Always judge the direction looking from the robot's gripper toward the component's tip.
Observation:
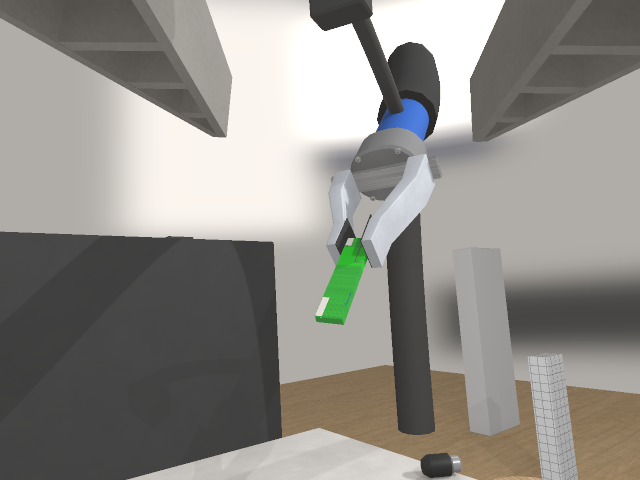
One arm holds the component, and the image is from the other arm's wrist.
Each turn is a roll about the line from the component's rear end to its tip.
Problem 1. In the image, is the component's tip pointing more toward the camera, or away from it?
Toward
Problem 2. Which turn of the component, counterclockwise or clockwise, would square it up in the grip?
Clockwise
